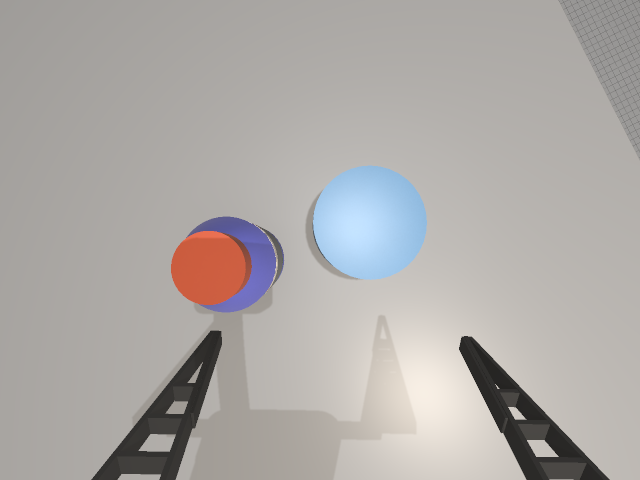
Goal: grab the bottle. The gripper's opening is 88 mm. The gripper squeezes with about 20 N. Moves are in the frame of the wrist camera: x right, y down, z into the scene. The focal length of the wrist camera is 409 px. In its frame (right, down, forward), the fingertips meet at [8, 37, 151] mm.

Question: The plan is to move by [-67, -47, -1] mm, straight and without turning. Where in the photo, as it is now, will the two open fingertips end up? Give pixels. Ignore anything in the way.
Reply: [36, 208] and [279, 215]

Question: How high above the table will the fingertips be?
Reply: 115 mm

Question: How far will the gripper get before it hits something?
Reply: All the way
